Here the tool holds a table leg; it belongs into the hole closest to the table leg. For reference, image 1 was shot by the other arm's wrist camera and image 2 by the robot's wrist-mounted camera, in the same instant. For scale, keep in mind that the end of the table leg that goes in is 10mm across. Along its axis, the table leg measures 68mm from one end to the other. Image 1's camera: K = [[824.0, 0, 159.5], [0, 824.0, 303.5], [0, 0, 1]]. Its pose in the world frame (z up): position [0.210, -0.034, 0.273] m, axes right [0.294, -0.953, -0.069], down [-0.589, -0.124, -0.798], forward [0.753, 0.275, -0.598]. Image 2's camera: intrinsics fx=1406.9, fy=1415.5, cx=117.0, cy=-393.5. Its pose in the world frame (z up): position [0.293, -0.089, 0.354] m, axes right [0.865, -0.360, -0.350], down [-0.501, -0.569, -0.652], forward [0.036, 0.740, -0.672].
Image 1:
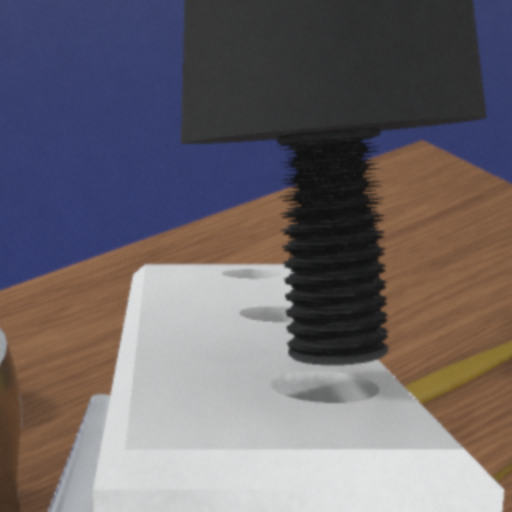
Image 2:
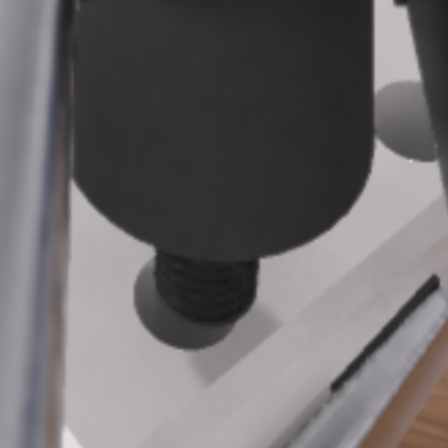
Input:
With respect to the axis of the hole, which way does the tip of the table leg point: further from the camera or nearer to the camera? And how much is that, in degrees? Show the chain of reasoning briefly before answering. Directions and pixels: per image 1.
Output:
If it were straight, the table leg would be seen about 75° from end-on
It's seen about 77° from end-on
Its back end leans 77 - 75 = 2° further from the camera, so its tip points nearer to the camera
=> nearer, 2°
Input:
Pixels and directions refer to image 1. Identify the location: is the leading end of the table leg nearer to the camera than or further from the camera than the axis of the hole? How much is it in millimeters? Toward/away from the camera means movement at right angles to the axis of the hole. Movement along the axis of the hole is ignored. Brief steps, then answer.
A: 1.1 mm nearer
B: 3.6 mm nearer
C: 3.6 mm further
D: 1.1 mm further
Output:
Image 1: tip at [337, 354], hole at [324, 386]
Image 2: tip at [205, 284], hole at [187, 296]
Let g be the gap along the axis, d the offset away from image 1's camera, and s the offset to the right in image 1
s ≈ 1.2 mm
In image 1 it looks 3.2 mm out along the axis: 0.96 g + 0.29 d = 3.2
In image 2 it looks 1.6 mm across the axis (right is positive): 0.83 d + 0.56 s = 1.6
Solving: g = 3.0 mm, d = 1.1 mm
=> D
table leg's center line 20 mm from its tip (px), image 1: [328, 147]
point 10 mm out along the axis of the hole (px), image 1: [328, 285]
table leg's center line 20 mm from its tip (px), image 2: [214, 134]
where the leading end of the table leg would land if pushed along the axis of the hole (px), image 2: [203, 302]
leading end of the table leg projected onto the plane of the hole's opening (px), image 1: [336, 383]
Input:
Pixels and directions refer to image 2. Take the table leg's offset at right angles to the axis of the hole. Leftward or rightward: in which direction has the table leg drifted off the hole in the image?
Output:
Rightward
